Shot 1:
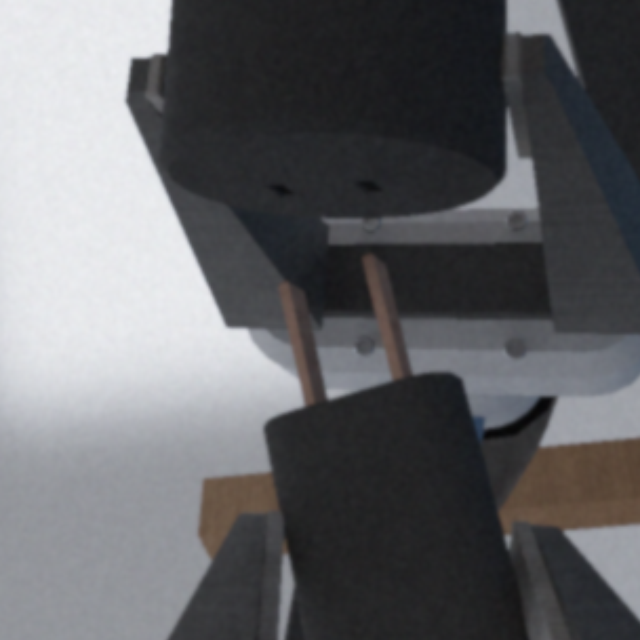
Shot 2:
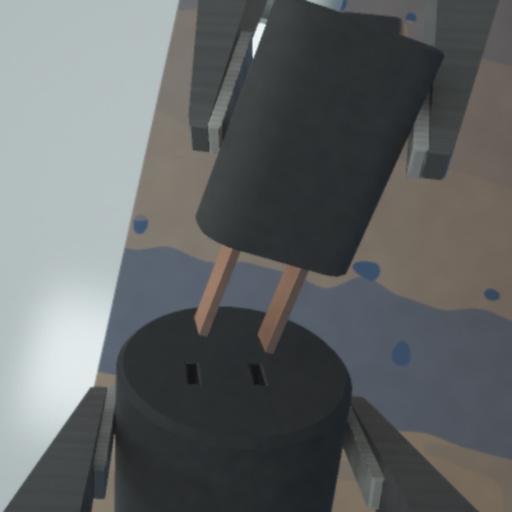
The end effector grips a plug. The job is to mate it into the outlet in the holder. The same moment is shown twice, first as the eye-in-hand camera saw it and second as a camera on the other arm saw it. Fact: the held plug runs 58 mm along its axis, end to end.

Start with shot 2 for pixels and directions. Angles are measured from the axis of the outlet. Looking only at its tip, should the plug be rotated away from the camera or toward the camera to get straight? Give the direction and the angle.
Away from the camera, 6.2°
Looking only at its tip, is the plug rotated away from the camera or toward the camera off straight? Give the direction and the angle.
Toward the camera, 6.2°
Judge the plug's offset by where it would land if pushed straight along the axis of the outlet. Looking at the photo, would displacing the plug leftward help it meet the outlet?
Yes
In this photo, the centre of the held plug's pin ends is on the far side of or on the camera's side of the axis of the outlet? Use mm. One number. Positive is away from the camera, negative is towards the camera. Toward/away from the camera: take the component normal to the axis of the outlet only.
-4.4
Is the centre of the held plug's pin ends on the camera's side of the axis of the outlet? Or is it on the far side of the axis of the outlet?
Camera's side
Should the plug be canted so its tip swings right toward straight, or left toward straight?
Right
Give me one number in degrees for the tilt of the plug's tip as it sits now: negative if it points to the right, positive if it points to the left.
+15.6°
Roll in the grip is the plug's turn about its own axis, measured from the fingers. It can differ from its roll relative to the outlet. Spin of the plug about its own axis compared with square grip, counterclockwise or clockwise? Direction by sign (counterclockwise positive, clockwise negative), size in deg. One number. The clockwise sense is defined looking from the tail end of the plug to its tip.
22.3
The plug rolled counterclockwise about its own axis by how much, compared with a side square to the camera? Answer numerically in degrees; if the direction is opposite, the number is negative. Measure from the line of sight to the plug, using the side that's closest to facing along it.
20.8
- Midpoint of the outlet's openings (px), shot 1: x=325, y=190
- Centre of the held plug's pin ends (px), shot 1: x=331, y=272
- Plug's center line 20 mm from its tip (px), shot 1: x=363, y=410
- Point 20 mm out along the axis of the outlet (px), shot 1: x=320, y=332
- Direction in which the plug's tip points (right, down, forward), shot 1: [-0.21, -0.92, 0.34]
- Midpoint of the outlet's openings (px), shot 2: x=225, y=372
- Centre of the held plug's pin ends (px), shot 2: x=232, y=337
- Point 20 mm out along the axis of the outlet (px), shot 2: x=233, y=281
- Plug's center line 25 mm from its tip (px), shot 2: x=283, y=213
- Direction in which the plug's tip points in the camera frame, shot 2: [-0.32, 0.90, 0.28]
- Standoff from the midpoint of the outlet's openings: 10.9 mm
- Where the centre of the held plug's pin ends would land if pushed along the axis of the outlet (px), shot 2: x=228, y=386
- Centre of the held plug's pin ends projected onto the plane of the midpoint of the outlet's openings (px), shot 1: x=334, y=197
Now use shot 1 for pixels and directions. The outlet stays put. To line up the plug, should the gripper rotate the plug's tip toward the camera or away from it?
Rotate the tip 8.2° toward the camera.
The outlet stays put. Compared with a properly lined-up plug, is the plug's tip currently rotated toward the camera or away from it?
The tip is rotated 8.2° away from the camera.
